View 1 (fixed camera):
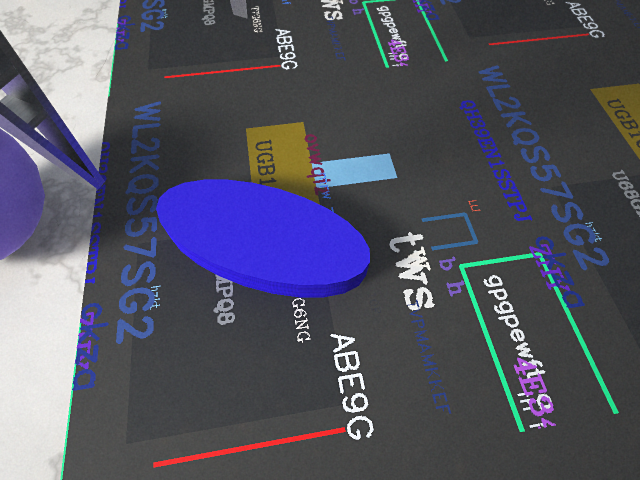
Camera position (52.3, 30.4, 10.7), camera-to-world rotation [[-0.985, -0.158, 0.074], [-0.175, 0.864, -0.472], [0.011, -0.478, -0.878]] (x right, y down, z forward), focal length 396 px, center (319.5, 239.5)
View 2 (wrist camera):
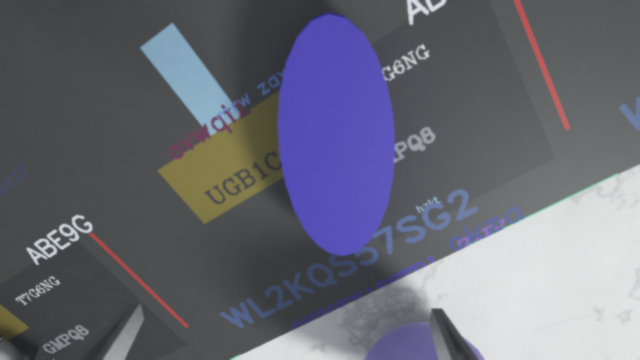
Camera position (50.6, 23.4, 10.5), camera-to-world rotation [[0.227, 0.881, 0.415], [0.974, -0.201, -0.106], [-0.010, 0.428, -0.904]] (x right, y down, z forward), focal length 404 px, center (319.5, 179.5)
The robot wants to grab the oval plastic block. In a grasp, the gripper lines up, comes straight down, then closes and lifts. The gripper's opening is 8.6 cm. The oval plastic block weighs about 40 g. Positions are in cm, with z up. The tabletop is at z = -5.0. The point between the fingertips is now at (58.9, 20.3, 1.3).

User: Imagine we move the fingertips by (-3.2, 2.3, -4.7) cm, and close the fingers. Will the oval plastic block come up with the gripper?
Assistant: No

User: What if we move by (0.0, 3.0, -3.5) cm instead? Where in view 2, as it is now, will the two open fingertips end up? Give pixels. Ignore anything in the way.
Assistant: (256, 229) and (489, 233)

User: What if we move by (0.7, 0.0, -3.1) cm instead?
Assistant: (183, 264) and (412, 268)

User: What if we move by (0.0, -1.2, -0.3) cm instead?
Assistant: (109, 309) and (387, 314)

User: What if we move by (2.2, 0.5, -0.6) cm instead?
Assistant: (191, 346) and (449, 350)

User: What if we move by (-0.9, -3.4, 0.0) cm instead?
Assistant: (25, 306) and (313, 311)
